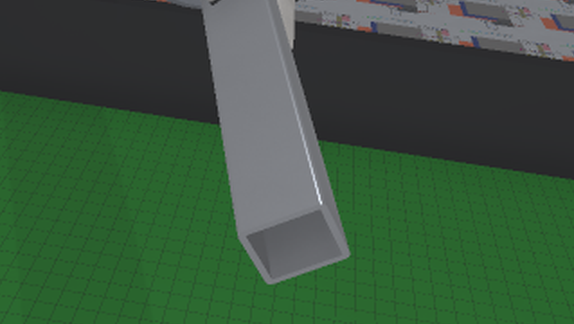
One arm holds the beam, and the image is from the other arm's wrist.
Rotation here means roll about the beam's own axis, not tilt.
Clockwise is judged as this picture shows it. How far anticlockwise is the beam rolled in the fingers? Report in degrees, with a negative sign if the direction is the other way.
-18
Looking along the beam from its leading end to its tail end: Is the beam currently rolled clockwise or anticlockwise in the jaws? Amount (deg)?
Clockwise, 18°
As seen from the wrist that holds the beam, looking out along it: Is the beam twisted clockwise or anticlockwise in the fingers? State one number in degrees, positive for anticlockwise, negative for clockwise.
18
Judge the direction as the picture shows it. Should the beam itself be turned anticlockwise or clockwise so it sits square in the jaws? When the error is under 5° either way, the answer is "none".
Anticlockwise
